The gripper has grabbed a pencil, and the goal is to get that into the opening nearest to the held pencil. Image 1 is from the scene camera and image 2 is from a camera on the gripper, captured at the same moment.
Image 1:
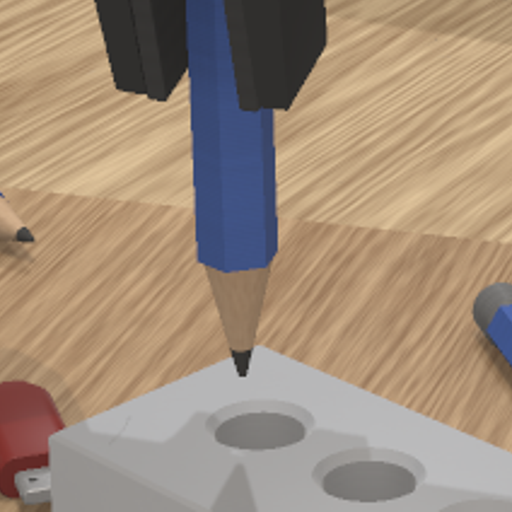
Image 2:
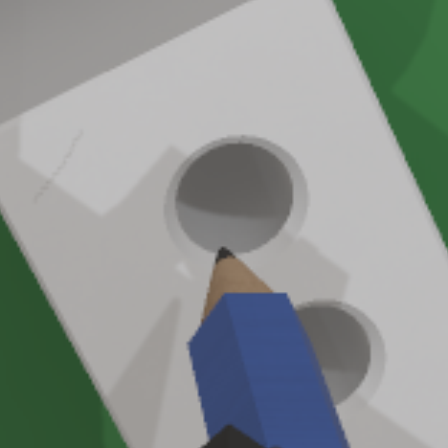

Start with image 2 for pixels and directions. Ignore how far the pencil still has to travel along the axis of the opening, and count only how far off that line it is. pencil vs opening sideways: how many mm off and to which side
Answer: 2.6 mm, left
